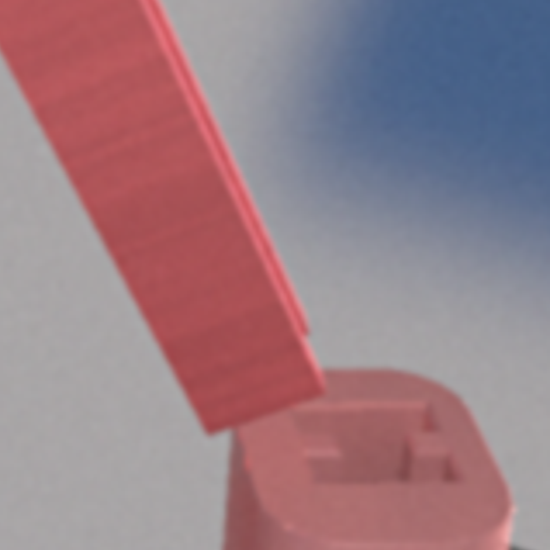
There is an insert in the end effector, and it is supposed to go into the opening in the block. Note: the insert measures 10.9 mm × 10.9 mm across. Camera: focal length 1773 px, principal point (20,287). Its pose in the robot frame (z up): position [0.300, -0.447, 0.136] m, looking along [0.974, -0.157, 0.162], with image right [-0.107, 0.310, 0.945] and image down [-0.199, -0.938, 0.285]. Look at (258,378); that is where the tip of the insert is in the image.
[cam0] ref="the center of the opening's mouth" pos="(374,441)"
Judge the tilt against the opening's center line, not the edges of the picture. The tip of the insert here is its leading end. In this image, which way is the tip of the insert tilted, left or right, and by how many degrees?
Right, 22.1 degrees
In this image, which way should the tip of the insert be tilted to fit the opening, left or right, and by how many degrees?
Left, 22.1 degrees
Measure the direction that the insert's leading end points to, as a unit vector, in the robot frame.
[0.38, -0.62, 0.68]
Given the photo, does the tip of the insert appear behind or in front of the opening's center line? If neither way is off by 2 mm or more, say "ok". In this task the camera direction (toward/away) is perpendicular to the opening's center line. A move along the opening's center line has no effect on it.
in front
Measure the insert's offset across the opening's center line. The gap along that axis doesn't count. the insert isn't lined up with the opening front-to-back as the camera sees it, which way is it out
forward, toward the camera
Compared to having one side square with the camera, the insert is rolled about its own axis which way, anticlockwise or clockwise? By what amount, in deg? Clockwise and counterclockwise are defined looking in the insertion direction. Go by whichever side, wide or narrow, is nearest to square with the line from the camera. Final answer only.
8.8° clockwise
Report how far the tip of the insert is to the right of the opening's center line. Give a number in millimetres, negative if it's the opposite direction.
-10.7
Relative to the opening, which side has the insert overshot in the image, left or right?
Left
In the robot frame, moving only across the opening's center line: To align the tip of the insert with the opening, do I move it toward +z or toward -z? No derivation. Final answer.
+z
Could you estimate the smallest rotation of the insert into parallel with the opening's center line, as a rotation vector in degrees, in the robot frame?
[25, 4, -10]
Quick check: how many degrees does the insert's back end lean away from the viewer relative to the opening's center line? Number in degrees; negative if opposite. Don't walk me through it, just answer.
-16.1
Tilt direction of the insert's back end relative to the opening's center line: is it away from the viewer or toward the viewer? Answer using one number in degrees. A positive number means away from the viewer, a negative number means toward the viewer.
-16.1
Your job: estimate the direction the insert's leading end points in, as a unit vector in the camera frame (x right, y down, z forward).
[0.41, 0.70, 0.58]
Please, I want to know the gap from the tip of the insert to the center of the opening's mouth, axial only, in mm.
7.3
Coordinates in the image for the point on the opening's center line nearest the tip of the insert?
(382,372)
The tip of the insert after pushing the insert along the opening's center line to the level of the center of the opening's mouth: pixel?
(253,447)
